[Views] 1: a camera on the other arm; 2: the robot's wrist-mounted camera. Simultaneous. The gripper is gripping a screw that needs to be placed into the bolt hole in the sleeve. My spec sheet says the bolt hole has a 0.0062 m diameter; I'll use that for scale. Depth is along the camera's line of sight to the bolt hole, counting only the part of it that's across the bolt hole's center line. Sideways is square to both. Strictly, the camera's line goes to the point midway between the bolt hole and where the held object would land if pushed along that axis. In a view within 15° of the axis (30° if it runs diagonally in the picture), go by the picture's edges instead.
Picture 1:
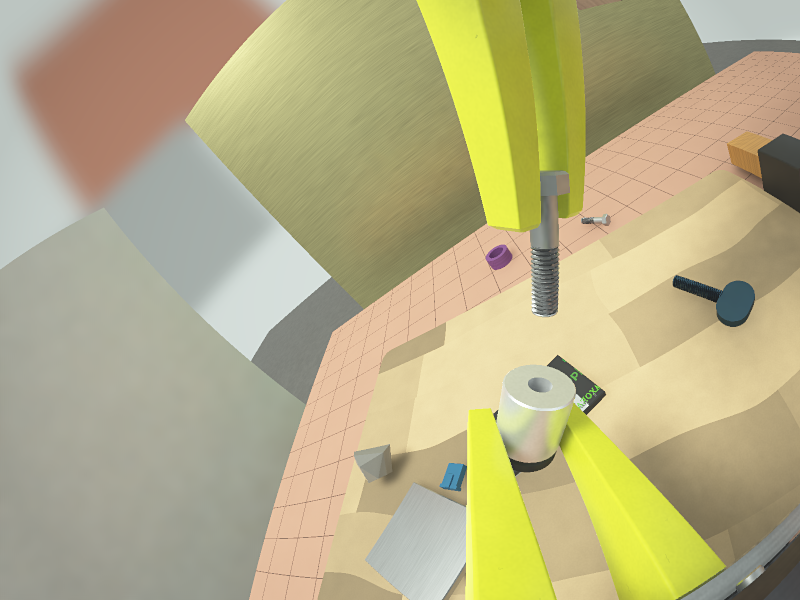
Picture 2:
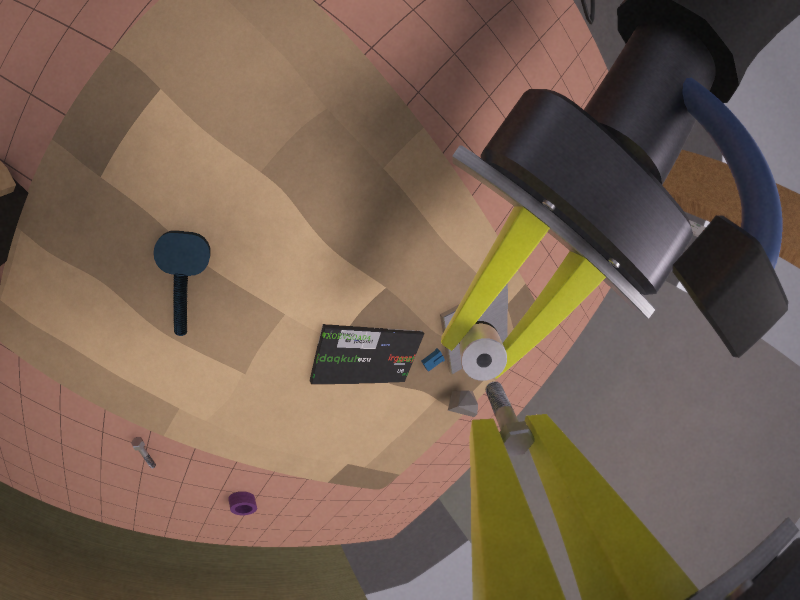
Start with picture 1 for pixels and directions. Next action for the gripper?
Tilt the screw's tail end 6 degrees right and 4 degrees farther from the camera, pivoting on its leading end. Move the screw 2.0 mm right. Then push it straight in.
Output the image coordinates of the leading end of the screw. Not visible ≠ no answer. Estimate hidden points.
[544, 311]
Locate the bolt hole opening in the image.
[540, 384]
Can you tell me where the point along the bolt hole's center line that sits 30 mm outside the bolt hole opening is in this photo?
[560, 262]
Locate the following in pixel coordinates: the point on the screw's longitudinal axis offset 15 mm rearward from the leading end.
[544, 242]
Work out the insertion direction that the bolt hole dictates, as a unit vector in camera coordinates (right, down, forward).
[0.03, 0.92, 0.38]
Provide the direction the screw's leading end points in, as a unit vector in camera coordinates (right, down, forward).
[0.16, 0.90, 0.40]
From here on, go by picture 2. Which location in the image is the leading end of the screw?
[493, 388]
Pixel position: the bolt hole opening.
[484, 360]
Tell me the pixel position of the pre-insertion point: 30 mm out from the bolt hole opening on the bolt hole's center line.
[494, 401]
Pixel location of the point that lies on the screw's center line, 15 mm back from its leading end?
[504, 414]
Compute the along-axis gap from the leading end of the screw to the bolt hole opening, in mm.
19.1
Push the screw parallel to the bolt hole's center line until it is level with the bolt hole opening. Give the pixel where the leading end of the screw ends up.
[487, 364]
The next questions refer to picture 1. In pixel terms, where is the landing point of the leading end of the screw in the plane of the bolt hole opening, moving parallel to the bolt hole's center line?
[532, 384]
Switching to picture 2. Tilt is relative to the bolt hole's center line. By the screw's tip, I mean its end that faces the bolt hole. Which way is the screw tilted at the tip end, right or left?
Left
